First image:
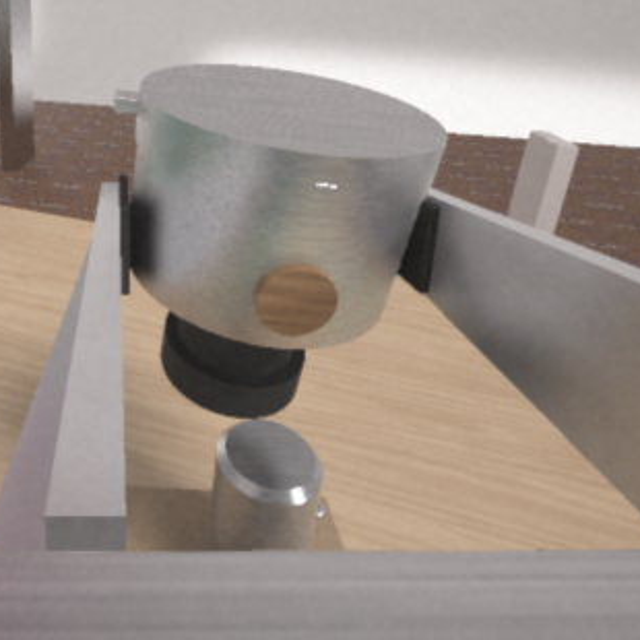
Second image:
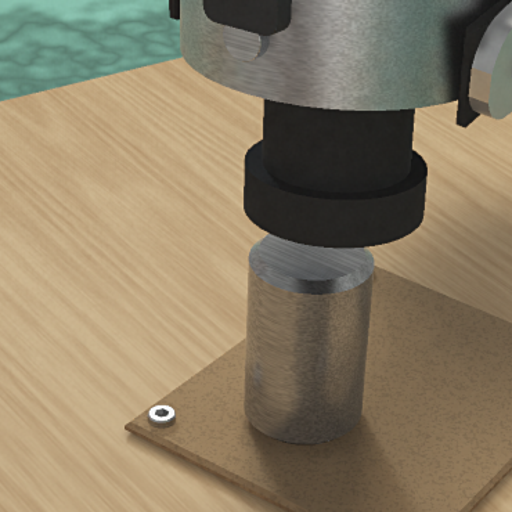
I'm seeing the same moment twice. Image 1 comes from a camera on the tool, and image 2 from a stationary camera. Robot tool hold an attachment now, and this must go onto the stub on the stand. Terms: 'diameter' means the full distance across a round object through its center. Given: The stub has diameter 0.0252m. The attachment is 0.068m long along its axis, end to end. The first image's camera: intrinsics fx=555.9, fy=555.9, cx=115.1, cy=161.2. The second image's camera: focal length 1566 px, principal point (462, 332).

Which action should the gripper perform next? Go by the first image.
Tilt the attachment's tail end 5° left and 4° away from the camera, pivoting on its leading end. Move the attachment 12.3 mm right and 6.1 mm towards the camera. Then slide it straight on.
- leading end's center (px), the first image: (227, 364)
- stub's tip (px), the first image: (269, 452)
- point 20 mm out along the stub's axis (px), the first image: (279, 384)
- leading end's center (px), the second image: (334, 209)
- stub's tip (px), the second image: (312, 251)
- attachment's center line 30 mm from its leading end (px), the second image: (342, 55)
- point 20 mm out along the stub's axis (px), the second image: (317, 163)
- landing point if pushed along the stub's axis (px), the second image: (328, 288)
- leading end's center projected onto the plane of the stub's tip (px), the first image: (221, 421)

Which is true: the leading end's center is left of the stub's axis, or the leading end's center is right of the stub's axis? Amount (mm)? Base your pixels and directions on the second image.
right, 3.7 mm
